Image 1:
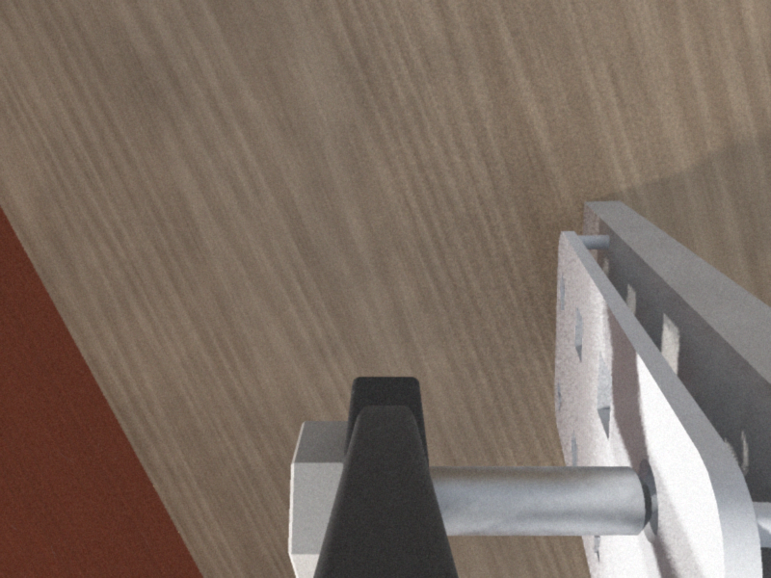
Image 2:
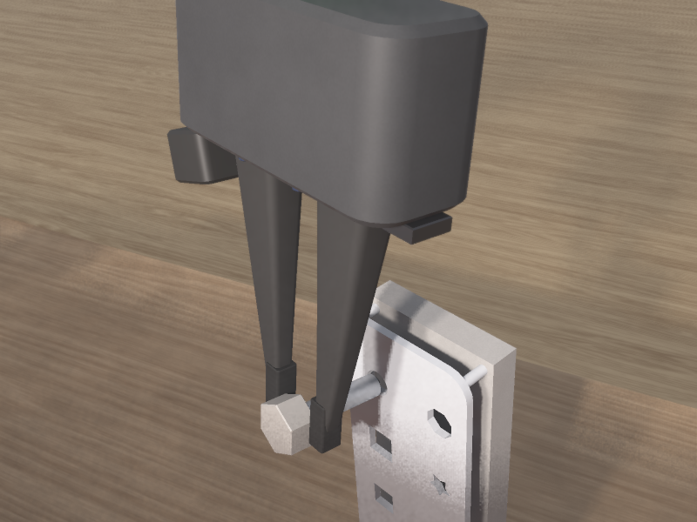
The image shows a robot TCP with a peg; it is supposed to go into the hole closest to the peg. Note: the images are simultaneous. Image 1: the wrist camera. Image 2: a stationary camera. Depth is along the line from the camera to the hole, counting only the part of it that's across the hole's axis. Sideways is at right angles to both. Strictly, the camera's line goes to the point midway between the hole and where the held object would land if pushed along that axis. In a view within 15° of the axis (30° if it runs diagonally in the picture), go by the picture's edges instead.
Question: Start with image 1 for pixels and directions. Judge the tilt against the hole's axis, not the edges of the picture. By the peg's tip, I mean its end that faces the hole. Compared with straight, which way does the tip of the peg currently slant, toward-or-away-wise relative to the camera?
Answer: Away from the camera
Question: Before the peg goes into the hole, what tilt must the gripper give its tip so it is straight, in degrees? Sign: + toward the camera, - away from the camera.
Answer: +9°
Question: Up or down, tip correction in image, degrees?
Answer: Down 2°
